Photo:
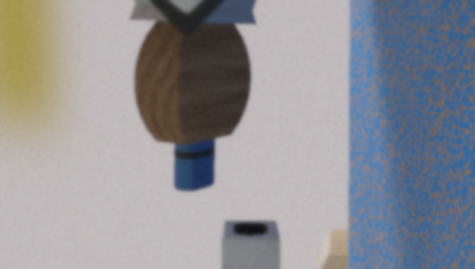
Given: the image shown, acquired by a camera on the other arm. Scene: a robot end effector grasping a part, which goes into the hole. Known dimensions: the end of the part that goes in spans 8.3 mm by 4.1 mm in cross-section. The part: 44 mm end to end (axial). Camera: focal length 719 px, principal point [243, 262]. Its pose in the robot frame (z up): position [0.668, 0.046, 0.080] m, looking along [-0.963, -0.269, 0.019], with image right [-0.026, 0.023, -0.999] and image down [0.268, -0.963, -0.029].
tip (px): [194, 186]
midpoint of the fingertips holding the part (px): [226, 6]
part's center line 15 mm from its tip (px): [196, 90]
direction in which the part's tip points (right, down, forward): [-0.04, 0.95, 0.31]
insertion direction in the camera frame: [0.00, 0.97, 0.26]
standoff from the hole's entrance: 0.69 cm
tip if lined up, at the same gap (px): [250, 186]
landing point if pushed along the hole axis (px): [195, 228]

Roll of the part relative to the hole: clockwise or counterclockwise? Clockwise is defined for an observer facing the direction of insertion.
clockwise

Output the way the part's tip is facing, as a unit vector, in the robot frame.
[-0.05, -1.00, 0.02]

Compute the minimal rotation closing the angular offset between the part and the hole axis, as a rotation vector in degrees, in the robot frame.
[2, 0, 3]

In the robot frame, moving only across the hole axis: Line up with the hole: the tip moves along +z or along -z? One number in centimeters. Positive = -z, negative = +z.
0.90
